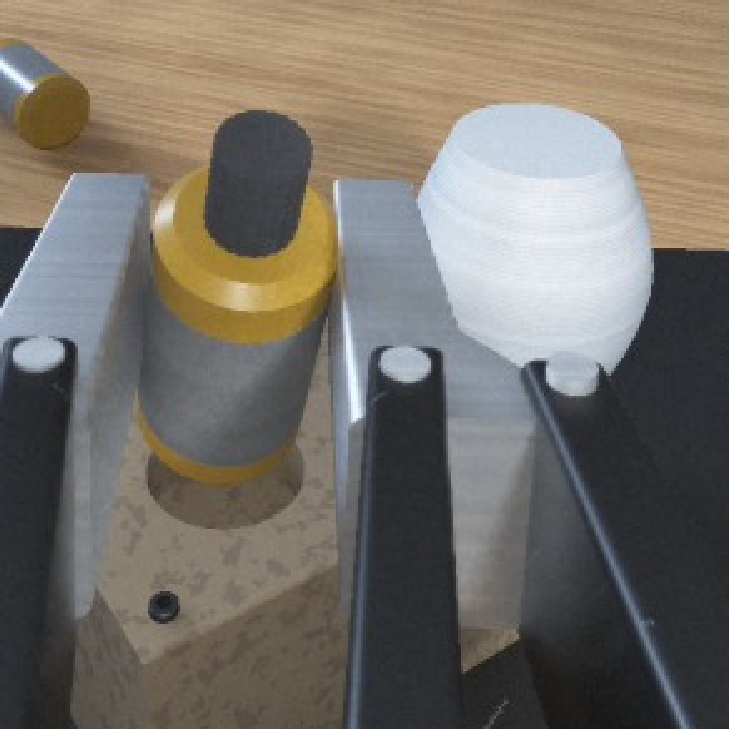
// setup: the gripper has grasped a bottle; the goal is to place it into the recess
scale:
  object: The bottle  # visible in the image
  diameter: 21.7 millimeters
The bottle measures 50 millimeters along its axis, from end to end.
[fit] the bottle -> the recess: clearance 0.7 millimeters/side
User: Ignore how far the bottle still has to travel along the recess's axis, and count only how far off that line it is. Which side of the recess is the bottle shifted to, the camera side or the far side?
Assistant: The camera side, 12 mm.

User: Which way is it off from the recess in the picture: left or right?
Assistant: Left

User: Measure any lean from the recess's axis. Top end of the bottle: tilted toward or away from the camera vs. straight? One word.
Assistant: toward

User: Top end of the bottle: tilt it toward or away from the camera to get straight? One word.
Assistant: away

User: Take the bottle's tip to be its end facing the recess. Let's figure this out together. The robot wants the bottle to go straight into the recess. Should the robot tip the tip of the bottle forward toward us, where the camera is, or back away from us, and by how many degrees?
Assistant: Forward toward us, 19 degrees.

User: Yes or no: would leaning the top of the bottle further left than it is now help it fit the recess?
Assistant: yes

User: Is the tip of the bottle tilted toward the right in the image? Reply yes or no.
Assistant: no

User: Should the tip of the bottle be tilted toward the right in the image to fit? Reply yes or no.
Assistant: yes
